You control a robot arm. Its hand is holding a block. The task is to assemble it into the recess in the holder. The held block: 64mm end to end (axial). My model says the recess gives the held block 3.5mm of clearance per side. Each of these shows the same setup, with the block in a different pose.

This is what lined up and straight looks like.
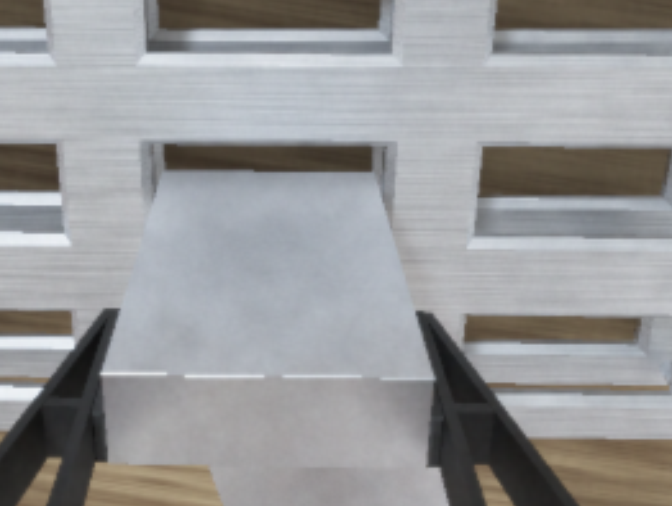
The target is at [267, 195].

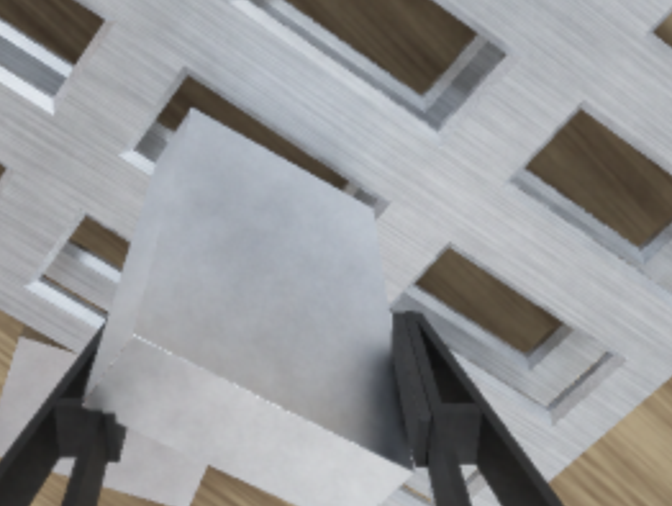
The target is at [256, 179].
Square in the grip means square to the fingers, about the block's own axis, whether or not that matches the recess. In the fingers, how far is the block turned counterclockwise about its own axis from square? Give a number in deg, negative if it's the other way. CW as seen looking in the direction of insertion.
-32
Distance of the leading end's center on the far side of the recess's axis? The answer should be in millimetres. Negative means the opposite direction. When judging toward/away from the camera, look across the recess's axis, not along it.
-2.3
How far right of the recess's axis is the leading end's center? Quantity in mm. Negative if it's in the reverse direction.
2.1
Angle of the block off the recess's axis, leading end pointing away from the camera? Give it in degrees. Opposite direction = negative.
-4
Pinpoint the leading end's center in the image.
[265, 185]
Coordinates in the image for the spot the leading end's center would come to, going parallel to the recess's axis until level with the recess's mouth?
[265, 170]

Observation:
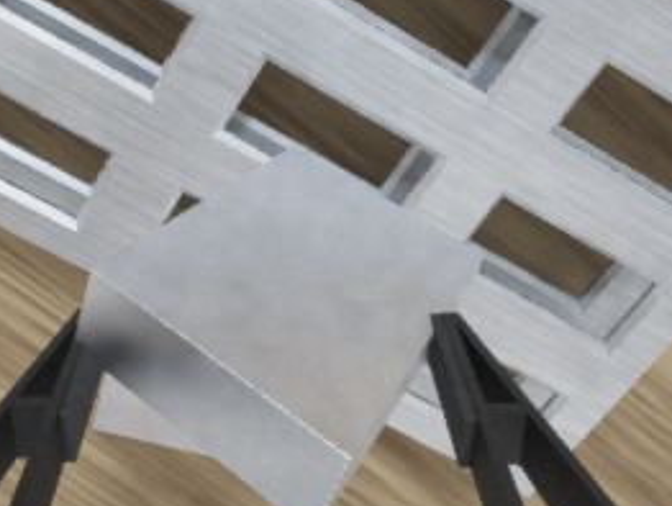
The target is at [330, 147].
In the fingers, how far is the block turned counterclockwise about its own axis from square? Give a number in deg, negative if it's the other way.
-19
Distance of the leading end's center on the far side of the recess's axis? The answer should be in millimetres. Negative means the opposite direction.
2.7
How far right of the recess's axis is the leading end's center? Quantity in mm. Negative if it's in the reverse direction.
5.3
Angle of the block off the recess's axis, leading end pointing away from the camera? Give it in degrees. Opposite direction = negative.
11
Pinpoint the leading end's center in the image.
[371, 227]
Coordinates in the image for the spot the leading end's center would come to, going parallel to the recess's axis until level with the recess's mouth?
[352, 152]

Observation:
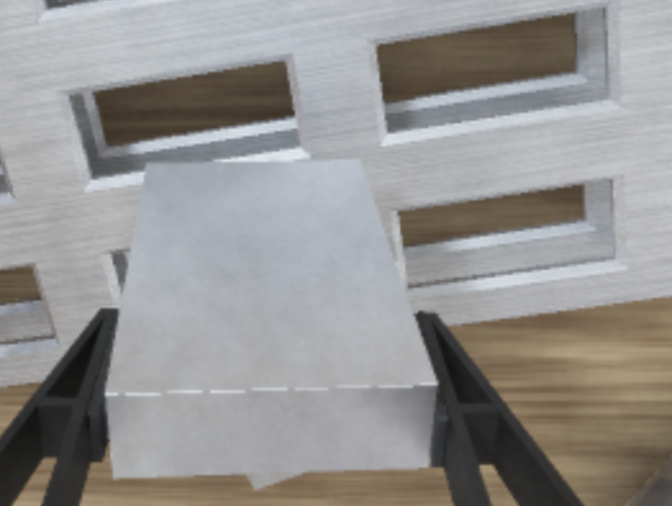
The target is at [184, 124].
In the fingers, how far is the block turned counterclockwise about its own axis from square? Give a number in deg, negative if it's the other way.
0
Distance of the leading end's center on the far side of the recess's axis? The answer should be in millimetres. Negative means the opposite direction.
5.4
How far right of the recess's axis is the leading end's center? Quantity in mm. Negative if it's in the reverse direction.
17.8
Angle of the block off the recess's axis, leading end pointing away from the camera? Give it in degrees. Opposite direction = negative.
-3
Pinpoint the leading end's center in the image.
[253, 193]
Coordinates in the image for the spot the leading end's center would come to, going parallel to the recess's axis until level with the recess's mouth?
[255, 156]

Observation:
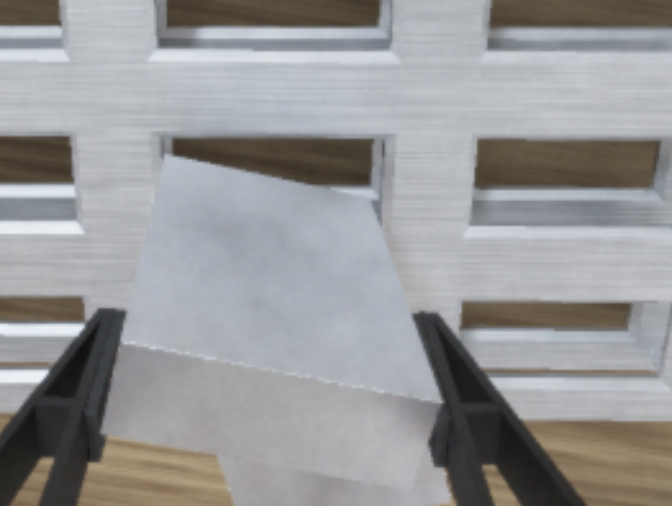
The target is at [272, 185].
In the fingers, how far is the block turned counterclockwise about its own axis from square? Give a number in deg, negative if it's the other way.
-13
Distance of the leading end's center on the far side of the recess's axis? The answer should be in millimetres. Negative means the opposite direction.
-0.5
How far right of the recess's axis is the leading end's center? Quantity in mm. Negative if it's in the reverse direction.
-2.9
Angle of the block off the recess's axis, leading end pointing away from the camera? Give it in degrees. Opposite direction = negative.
1
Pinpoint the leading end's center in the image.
[259, 207]
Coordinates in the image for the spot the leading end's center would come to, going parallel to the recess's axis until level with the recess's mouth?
[260, 183]

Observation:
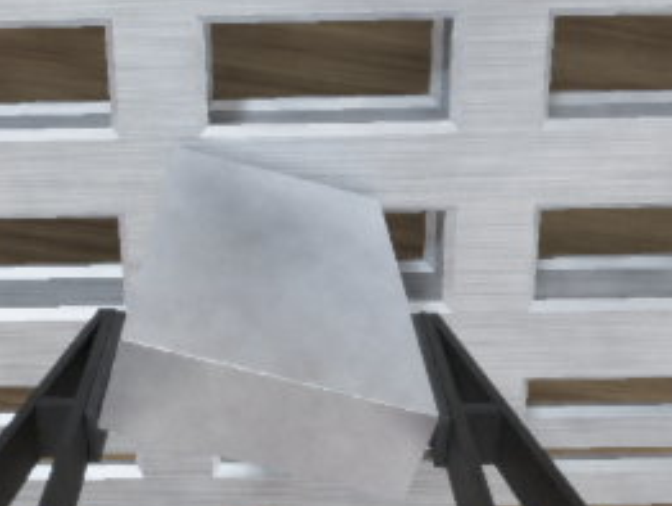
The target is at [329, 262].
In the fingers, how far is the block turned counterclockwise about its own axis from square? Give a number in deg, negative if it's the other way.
-16
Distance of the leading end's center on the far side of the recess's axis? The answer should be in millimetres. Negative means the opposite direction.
-16.4
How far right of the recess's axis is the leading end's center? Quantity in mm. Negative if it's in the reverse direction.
-12.1
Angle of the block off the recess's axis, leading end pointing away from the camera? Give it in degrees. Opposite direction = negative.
-4
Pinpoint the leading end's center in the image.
[267, 203]
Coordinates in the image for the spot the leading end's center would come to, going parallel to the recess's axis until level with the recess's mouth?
[267, 201]

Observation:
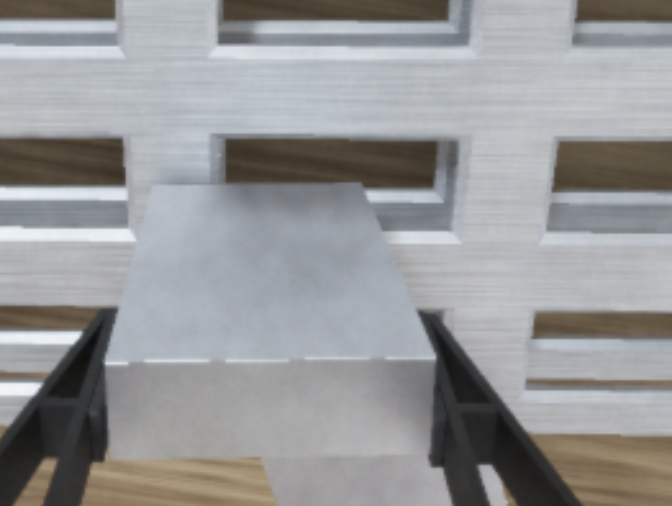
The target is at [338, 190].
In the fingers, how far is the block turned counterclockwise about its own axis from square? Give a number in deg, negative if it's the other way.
0
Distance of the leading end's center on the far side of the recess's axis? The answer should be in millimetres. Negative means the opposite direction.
4.2
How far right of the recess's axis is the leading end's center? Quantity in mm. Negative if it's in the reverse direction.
-18.2
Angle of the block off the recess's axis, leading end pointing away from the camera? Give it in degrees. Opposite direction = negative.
5
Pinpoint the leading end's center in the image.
[257, 217]
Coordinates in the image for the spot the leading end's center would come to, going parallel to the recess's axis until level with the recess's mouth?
[257, 212]

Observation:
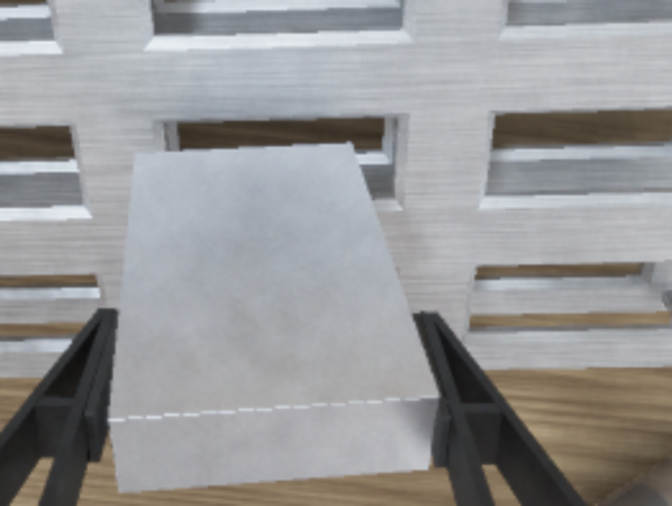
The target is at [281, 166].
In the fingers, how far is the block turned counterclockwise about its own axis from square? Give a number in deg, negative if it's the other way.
0
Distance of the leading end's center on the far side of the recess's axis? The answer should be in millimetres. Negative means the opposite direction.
-3.3
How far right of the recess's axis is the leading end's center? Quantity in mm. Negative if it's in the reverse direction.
-8.2
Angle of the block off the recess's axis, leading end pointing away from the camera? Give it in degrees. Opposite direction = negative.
0
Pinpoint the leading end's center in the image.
[244, 178]
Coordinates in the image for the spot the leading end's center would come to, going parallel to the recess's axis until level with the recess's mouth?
[245, 154]
